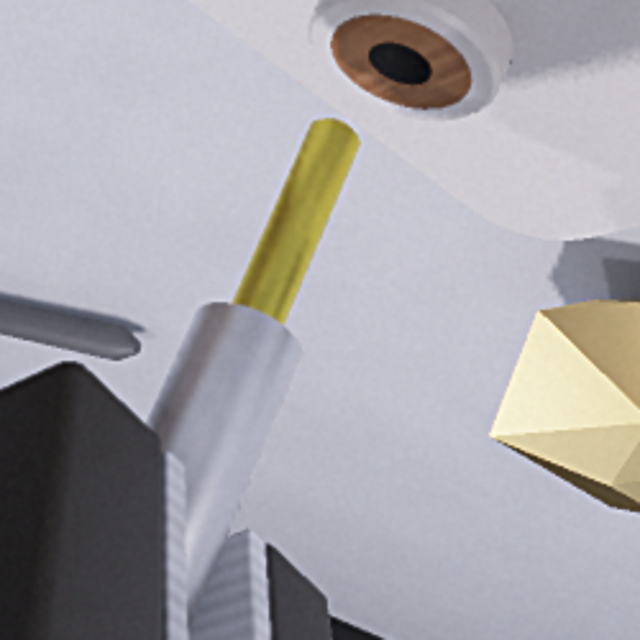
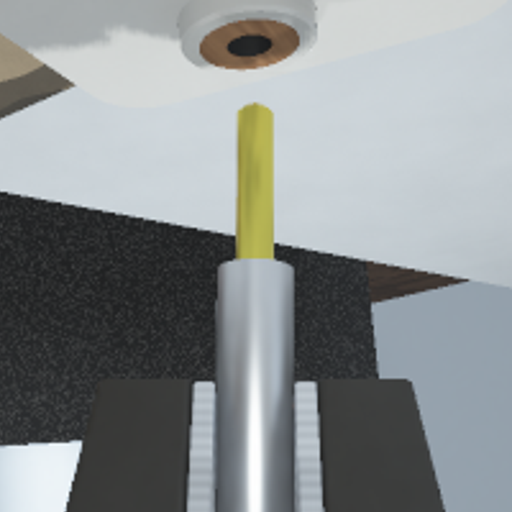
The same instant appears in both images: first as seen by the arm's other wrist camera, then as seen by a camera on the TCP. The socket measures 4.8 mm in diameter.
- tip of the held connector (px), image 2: (255,109)
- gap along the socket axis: 6 mm

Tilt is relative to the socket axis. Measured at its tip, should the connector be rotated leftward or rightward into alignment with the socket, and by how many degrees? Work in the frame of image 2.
Leftward, 5°

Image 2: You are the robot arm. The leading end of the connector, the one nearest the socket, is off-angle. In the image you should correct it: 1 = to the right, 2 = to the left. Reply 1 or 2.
2
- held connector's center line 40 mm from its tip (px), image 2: (255,481)
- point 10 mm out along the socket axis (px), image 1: (350,182)
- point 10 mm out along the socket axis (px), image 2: (258,138)

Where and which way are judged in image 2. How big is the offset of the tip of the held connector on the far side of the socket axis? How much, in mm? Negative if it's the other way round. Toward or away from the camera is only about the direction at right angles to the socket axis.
3

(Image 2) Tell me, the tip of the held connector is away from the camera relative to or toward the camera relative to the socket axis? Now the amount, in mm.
away, 3 mm
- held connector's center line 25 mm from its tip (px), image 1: (210,423)
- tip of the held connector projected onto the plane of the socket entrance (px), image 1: (364,67)
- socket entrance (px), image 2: (249,45)
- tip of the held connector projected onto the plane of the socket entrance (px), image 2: (250,60)
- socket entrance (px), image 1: (400,63)

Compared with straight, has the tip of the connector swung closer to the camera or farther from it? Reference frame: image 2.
farther

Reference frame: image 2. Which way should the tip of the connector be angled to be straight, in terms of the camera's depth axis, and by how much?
Toward the camera, 5°
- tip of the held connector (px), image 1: (337,130)

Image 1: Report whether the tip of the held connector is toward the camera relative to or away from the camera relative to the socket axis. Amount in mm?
away, 2 mm

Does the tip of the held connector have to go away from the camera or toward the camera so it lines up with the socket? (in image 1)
toward

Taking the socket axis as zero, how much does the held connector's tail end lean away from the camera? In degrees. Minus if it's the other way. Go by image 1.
-7

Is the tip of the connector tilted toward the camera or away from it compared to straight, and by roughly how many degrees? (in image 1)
Away from the camera, 7°
